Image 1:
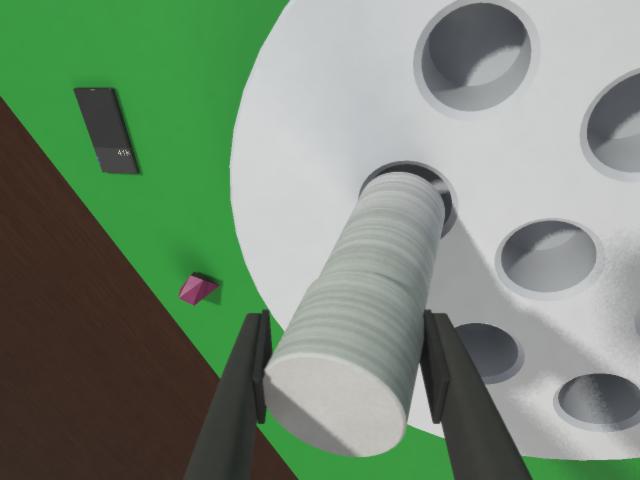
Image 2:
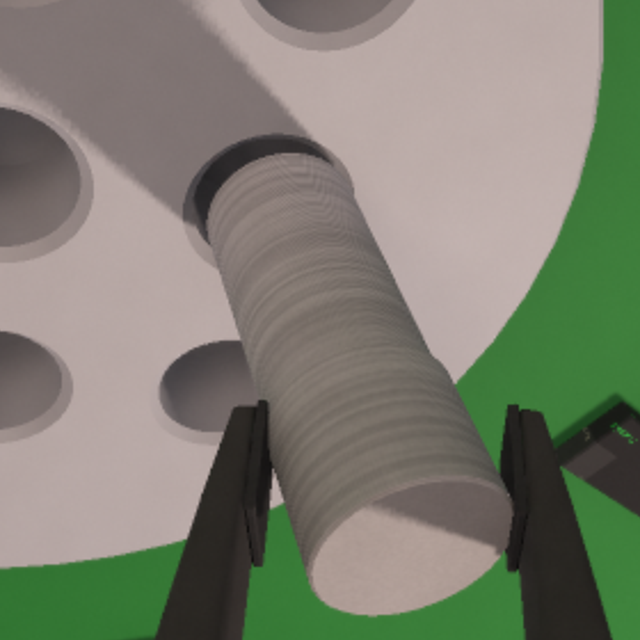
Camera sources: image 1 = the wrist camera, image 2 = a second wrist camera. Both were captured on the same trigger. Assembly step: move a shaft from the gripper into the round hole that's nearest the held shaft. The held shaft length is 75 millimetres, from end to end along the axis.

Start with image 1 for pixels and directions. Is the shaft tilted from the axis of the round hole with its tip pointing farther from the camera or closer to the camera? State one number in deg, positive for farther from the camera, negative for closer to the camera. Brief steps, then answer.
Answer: Tip at [400, 211]
50 mm back along its center line: [361, 320]
If it were straight, that would be at [372, 319]
The difference has a component of 3.4 px farther from the camera
At about 3.24 px/mm, that's 3.4 / 3.24 = 1.0 mm
Its back end leans asin(1.0 / 50) = 1° that way, so its tip points closer to the camera
So: -1

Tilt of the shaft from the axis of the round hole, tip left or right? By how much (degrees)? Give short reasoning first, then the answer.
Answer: Tip at [400, 211]
50 mm back along its center line: [361, 320]
If it were straight, that would be at [372, 319]
The difference has a component of 10.6 px left
At about 4.46 px/mm, that's 10.6 / 4.46 = 2.4 mm
Its back end leans asin(2.4 / 50) = 3° that way, so its tip points right
So: 3 degrees right
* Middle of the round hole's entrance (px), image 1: [406, 206]
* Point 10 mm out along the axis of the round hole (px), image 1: [402, 223]
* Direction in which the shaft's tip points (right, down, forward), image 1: [0.31, -0.54, 0.78]
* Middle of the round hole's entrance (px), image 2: [270, 211]
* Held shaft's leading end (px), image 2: [281, 219]
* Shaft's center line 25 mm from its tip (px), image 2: [317, 309]
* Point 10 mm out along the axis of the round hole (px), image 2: [280, 245]
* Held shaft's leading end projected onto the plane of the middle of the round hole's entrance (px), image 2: [278, 209]
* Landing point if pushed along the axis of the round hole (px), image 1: [402, 206]

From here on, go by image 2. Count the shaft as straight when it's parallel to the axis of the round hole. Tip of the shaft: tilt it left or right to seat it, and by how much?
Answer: Right by 3°
